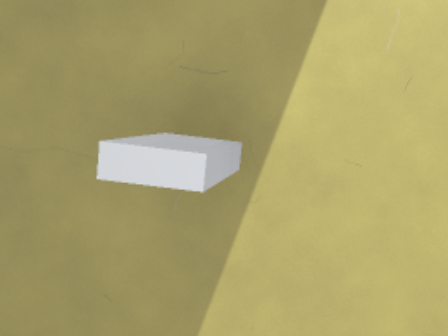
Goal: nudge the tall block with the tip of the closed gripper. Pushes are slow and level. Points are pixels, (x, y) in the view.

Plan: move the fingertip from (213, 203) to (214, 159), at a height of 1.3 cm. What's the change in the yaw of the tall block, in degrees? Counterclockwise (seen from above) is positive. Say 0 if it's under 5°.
29

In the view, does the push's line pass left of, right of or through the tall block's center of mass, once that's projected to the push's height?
Right of it

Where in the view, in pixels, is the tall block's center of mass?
(181, 157)
